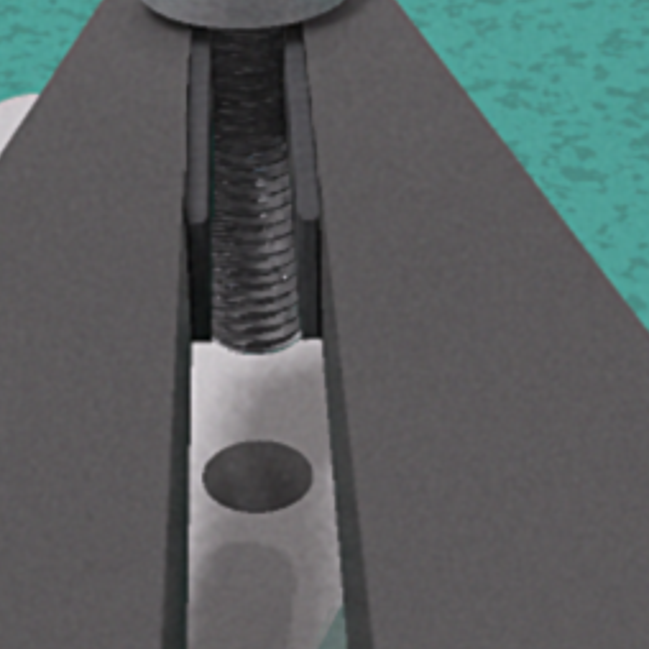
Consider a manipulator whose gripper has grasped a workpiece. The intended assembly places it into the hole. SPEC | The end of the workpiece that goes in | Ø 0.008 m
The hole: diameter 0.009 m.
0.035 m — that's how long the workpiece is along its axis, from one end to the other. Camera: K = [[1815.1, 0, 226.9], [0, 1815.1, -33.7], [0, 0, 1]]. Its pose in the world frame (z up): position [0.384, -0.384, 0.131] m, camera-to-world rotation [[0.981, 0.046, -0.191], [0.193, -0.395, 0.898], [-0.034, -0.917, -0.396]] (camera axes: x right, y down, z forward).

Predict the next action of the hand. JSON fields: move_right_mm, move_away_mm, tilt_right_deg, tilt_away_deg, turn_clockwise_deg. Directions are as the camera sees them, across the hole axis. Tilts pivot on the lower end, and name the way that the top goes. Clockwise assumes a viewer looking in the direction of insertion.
{"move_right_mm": -0.3, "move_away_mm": -0.3, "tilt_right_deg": 0, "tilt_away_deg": 0, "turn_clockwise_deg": 0}
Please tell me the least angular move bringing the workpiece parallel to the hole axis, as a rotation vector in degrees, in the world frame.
[0, 0, 0]
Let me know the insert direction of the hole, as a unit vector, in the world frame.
[0.00, 0.00, -1.00]
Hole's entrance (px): [257, 475]
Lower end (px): [256, 327]
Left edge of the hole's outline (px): [201, 477]
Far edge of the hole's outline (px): [256, 440]
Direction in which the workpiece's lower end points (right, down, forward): [0.03, 0.92, 0.39]
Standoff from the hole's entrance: 13.9 mm
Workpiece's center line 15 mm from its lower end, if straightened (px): [250, 157]
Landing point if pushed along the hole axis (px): [261, 473]
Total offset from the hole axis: 0.4 mm
